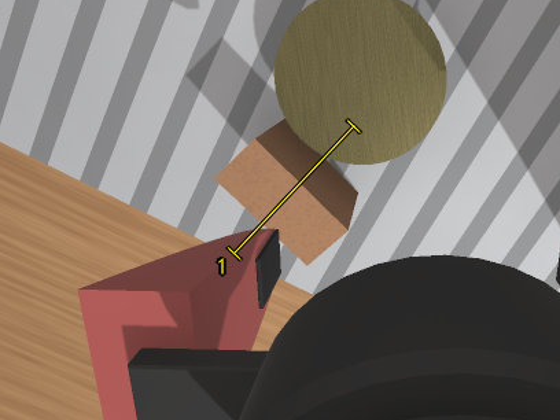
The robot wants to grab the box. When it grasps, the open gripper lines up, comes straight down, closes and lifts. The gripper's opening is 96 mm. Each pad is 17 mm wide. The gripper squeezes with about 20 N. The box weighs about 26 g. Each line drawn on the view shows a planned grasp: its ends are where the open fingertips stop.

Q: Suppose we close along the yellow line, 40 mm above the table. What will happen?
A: It's held firmly, and lifts cleanly.
